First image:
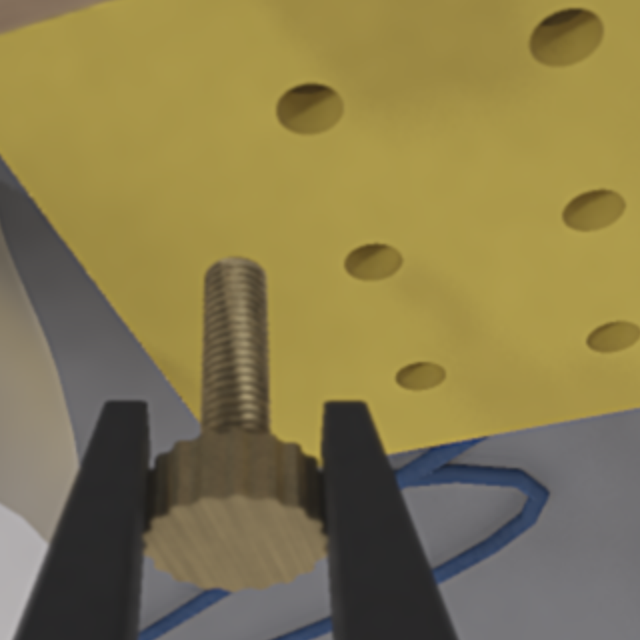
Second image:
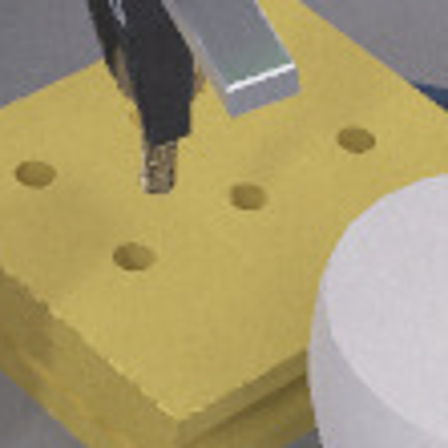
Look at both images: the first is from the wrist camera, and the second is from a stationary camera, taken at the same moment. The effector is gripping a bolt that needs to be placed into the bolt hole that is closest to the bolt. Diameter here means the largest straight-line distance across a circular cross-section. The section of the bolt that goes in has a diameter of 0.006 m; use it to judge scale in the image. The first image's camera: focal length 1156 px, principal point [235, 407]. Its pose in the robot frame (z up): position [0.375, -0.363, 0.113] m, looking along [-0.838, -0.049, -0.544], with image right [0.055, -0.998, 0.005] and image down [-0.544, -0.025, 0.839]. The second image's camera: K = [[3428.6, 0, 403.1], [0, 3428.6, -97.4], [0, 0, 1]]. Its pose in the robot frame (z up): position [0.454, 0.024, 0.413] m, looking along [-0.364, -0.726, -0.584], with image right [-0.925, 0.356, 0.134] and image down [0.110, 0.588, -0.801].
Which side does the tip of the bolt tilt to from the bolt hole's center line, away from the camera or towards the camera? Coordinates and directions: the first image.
away

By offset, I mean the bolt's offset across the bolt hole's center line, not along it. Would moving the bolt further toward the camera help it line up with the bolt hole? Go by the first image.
No

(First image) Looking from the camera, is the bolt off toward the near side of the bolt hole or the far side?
Near side

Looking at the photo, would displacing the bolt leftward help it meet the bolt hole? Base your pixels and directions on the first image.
No
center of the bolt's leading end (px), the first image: [235, 277]
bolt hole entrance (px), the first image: [309, 109]
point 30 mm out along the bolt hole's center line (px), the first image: [323, 344]
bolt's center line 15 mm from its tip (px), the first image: [235, 407]
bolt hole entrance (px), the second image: [134, 256]
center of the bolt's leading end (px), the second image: [157, 184]
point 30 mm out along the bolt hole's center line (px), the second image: [150, 120]
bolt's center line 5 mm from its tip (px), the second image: [158, 161]
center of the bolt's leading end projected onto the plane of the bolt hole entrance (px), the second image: [144, 288]
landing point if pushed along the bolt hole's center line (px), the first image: [234, 102]
